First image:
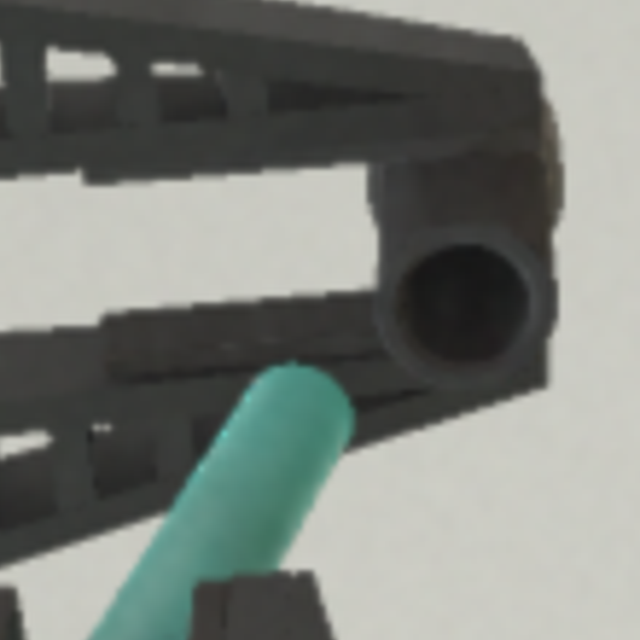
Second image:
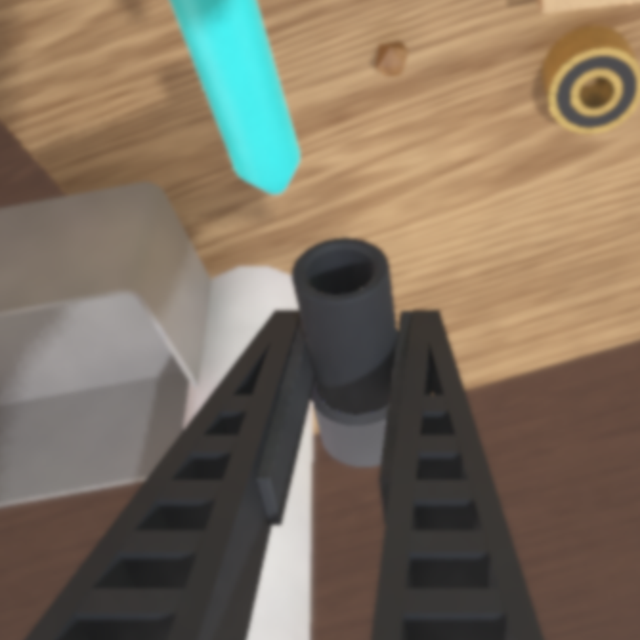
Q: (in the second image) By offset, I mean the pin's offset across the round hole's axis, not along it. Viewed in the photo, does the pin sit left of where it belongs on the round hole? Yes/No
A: Yes
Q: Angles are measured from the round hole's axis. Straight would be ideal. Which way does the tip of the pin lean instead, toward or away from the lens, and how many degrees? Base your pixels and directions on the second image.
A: Away from the lens, 10°
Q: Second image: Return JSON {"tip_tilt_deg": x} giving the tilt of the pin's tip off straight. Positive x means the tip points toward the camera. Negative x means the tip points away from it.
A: {"tip_tilt_deg": -10}
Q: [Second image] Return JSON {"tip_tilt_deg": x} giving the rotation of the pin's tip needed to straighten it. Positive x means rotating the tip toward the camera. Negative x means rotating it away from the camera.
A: {"tip_tilt_deg": 10}
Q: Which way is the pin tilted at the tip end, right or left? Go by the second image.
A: Right
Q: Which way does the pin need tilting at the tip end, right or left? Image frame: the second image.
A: Left
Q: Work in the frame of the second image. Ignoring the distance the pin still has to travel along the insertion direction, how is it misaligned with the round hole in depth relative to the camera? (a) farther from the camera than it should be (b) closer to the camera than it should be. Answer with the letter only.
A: b
